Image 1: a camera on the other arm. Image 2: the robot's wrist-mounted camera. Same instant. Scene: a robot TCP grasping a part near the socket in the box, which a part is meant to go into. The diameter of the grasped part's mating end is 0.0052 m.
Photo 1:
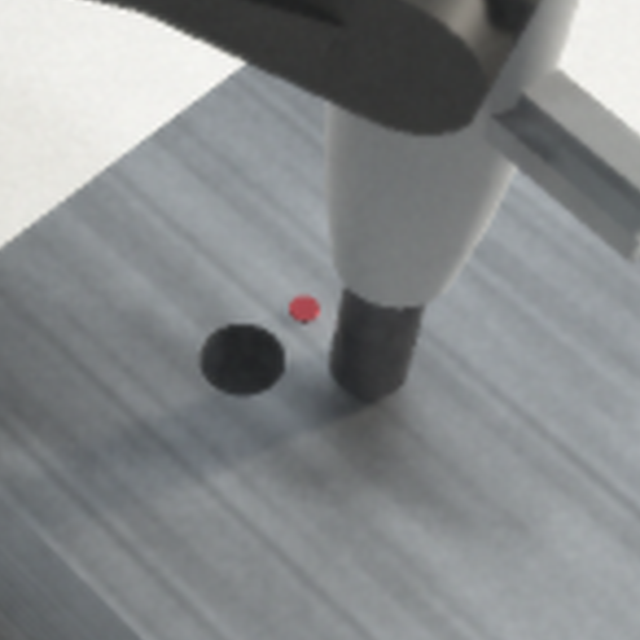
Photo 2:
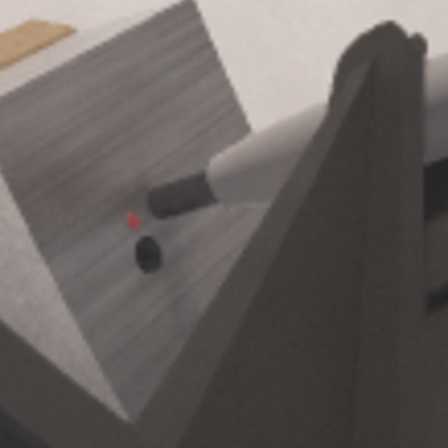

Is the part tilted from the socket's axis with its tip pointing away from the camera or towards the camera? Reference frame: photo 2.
Towards
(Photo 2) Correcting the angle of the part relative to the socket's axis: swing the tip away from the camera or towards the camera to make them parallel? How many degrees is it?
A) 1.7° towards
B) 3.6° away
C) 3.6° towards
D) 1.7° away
D
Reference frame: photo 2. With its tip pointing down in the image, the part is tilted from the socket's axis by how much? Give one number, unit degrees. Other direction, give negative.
5.3
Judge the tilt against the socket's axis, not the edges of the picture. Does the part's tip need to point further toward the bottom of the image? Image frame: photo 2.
No
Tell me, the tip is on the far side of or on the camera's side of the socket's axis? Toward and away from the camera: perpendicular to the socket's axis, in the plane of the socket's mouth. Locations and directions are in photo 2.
Far side
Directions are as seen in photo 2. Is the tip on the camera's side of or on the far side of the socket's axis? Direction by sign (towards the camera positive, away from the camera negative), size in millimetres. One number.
-3.8
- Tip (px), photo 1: [367, 366]
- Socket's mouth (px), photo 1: [242, 359]
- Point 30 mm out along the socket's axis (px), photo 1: [238, 97]
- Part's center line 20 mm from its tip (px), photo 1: [408, 195]
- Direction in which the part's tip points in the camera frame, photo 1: [0.08, 0.58, 0.81]
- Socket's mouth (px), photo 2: [148, 255]
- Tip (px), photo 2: [159, 203]
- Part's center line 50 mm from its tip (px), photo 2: [447, 103]
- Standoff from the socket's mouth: 0.5 mm
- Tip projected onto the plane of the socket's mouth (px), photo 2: [156, 204]
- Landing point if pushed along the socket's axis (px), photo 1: [367, 369]
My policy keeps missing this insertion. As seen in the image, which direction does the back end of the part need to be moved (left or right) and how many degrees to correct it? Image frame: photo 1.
Left, 5.5 degrees
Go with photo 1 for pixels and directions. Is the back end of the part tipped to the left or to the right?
right
